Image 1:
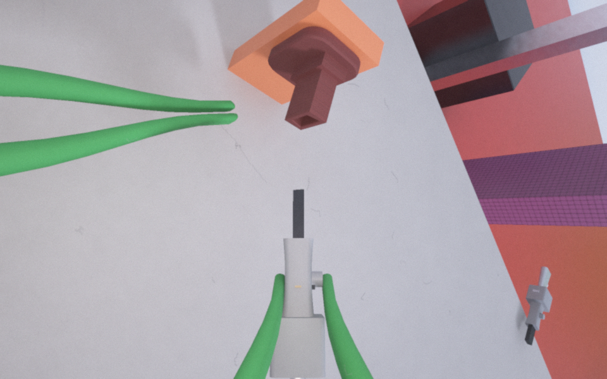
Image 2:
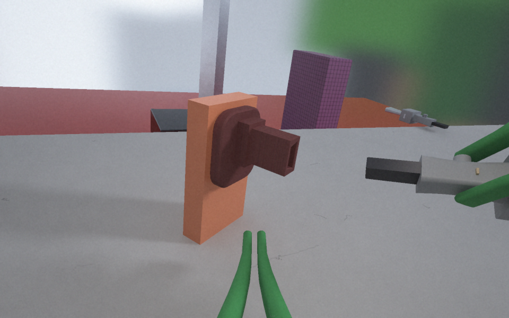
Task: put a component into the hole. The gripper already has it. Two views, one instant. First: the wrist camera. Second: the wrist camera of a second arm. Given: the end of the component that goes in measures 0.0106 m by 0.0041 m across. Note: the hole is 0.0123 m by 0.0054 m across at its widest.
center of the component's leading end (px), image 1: (298, 192)
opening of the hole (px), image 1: (304, 121)
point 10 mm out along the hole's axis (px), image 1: (298, 143)
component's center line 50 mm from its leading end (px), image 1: (298, 333)
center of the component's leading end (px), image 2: (366, 168)
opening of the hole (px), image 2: (292, 156)
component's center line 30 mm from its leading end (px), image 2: (456, 178)
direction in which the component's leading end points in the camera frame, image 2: [-0.93, -0.10, 0.36]
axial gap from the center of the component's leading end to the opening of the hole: 29.4 mm
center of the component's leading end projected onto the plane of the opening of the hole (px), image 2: (298, 146)
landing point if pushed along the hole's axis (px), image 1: (317, 124)
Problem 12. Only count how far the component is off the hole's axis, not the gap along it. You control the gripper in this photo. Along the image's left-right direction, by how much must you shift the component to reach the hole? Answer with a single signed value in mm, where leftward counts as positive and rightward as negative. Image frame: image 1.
+5.3 mm
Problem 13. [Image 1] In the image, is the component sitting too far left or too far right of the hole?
Right
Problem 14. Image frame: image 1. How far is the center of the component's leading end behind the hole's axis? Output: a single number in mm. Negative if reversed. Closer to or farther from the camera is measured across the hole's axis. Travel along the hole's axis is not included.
-0.7
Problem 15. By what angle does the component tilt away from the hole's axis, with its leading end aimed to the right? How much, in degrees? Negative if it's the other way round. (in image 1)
-15
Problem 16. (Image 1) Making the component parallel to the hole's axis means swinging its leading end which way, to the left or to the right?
right
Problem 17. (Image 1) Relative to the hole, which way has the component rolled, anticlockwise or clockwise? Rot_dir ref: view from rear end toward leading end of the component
anticlockwise
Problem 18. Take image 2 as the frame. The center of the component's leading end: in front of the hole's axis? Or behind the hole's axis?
behind
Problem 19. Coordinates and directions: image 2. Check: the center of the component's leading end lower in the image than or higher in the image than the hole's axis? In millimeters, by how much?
higher, 4.8 mm
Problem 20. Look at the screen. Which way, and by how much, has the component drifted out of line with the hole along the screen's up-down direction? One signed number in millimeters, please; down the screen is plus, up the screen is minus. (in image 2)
-4.8 mm
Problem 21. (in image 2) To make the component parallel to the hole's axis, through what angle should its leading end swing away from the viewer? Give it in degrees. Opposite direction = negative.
+7
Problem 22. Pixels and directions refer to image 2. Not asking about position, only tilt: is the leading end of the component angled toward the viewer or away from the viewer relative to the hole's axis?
toward
